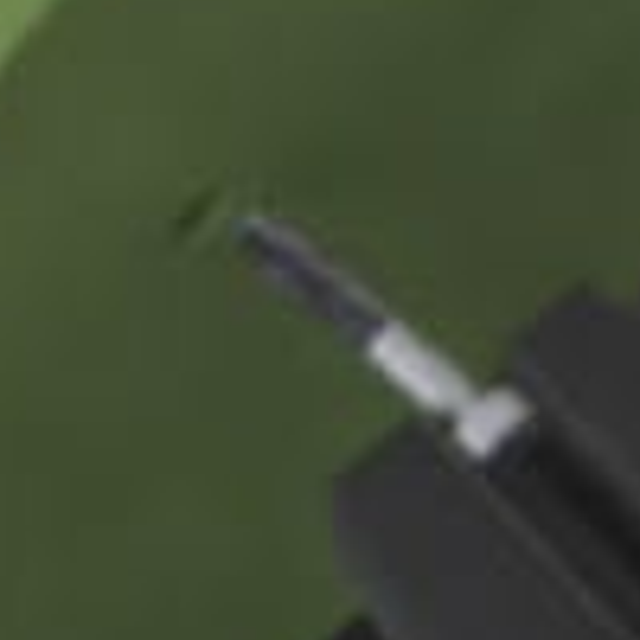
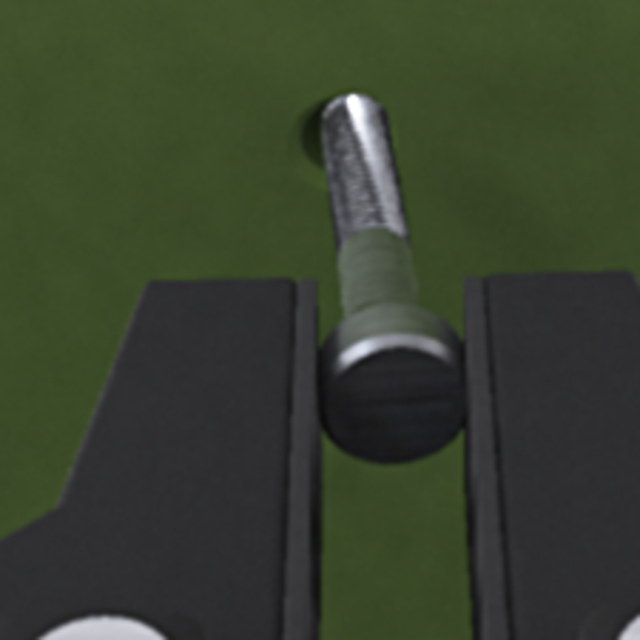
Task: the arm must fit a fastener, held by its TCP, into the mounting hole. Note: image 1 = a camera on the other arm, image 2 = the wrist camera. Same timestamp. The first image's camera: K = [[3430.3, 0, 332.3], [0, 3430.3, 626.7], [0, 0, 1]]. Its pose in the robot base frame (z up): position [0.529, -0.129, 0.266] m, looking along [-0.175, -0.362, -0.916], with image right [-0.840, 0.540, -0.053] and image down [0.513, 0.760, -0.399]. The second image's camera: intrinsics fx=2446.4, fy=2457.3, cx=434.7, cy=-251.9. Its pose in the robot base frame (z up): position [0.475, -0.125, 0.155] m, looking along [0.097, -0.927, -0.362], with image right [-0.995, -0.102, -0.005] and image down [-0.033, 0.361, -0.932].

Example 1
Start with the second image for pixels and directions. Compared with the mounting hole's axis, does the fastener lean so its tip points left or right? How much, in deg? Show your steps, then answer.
Tip at (354, 122)
20 mm back along its center line: (396, 405)
If it were straight, that would be at (399, 402)
The difference has a component of 4.0 px left
At about 27.82 px/mm, that's 4.0 / 27.82 = 0.1 mm
Its tail end leans asin(0.1 / 20) = 0° that way
Answer: 0 degrees

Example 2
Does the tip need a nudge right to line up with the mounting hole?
no

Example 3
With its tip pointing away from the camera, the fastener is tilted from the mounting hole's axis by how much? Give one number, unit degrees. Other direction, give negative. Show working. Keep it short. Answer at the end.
Tip at (354, 122)
20 mm back along its center line: (396, 405)
If it were straight, that would be at (399, 402)
The difference has a component of 2.9 px away from the camera
At about 23.18 px/mm, that's 2.9 / 23.18 = 0.1 mm
Its tail end leans asin(0.1 / 20) = 0° that way
Answer: 0

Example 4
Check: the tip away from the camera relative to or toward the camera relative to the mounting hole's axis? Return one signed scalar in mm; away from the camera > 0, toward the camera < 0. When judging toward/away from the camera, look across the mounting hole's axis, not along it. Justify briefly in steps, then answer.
The second image: tip at (354, 122), mounting hole at (342, 144)
The first image: tip at (251, 225), mounting hole at (202, 217)
Let g be the gap along the axis, d the offset away from the second image's camera, and s the offset to the right in the second image
s ≈ 0.7 mm
In the second image it looks -0.8 mm out along the axis: 0.51 g + 0.86 d - 0.01 s = -0.8
In the first image it looks 2.4 mm out along the axis: 0.91 g + 0.41 d + 0.09 s = 2.4
Solving: g = 4.1 mm, d = -3.3 mm
Answer: -3.3

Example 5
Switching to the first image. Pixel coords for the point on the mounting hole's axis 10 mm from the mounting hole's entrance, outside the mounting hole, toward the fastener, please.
(327, 324)

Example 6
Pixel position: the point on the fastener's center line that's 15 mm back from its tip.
(444, 393)

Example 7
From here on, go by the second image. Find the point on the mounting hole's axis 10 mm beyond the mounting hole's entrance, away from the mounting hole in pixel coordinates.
(360, 266)

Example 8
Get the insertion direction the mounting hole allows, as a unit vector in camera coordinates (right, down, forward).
[-0.11, -0.36, 0.93]

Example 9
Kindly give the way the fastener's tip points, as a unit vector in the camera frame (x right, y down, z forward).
[-0.10, -0.37, 0.92]

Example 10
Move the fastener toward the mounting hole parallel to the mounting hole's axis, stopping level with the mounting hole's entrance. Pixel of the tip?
(347, 78)

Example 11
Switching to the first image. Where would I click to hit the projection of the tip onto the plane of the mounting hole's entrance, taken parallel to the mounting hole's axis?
(201, 182)

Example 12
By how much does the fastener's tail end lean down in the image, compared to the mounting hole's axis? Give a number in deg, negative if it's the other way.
0

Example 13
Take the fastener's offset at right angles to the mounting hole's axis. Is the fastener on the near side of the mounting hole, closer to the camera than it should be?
Yes

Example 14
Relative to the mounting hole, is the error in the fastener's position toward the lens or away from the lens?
Toward the lens
